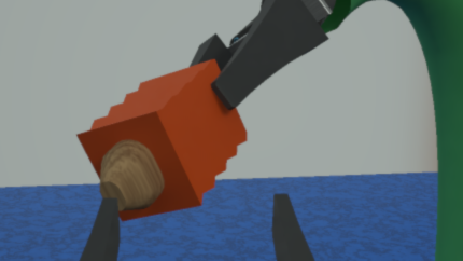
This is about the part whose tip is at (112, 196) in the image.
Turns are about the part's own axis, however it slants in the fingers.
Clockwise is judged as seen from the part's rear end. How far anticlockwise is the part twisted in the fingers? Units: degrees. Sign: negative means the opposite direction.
15.6
